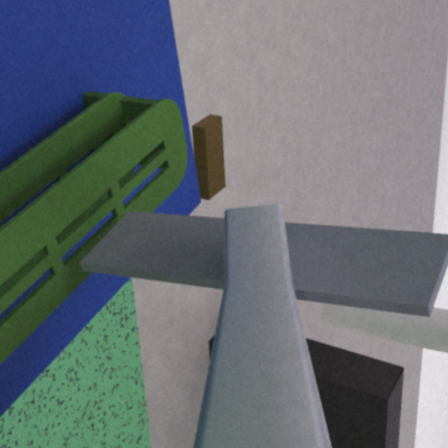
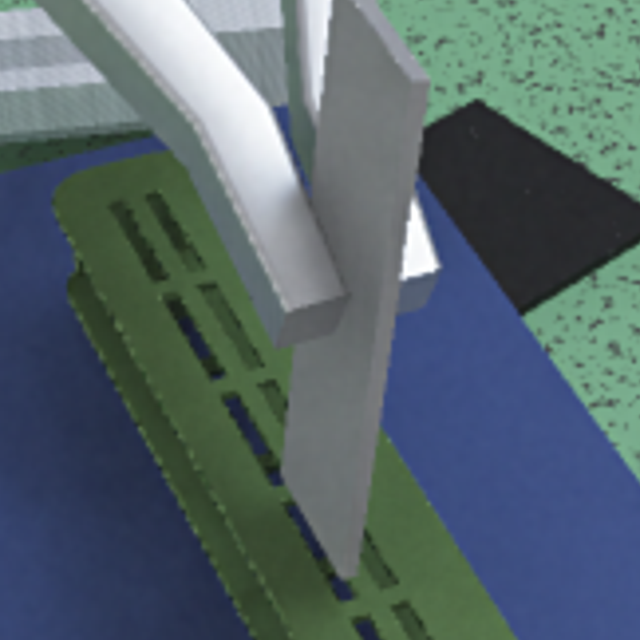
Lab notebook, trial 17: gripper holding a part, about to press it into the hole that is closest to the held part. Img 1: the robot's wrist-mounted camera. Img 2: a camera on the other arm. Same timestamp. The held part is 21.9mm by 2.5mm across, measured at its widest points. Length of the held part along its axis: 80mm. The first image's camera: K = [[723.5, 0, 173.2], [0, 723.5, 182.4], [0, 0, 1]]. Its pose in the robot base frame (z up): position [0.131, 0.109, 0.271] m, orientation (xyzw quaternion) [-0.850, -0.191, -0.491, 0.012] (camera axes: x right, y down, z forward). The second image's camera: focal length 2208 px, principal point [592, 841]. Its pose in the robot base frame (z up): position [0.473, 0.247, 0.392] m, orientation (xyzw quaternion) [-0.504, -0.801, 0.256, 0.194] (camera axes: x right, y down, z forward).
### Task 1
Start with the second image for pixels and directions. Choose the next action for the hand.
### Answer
Tilt the part's back end 8° to the left, pivoting on its tip. Then guide it straight in.

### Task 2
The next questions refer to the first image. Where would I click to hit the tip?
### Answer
[105, 239]

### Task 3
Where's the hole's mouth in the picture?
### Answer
[91, 236]

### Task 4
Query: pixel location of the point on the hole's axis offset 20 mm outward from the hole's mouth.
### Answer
[157, 253]

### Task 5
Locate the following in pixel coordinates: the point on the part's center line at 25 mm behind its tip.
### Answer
[191, 248]

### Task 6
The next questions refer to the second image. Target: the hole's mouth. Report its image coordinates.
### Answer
[319, 548]

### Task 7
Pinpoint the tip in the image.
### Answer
[318, 525]

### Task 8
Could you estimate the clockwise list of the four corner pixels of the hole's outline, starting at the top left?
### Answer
[281, 501], [299, 496], [358, 596], [340, 602]

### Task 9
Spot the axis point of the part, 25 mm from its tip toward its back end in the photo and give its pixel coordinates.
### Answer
[334, 392]

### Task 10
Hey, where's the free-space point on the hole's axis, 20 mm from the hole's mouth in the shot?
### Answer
[312, 444]

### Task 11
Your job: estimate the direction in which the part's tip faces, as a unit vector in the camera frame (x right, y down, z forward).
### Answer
[-0.19, 0.61, 0.77]

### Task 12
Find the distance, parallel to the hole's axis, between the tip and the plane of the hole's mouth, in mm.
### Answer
4.6 mm

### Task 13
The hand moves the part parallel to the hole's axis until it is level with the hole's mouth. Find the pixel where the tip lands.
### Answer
[319, 548]

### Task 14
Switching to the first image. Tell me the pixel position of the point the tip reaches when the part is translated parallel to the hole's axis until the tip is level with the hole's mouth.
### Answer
[91, 235]
